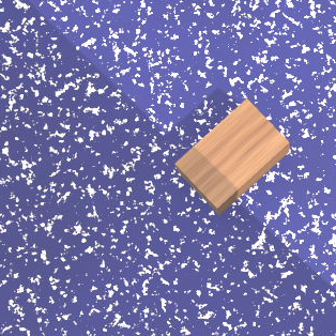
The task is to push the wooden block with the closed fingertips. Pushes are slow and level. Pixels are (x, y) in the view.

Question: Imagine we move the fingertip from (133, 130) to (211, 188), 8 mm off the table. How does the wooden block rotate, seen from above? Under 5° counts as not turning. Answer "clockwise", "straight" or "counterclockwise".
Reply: counterclockwise
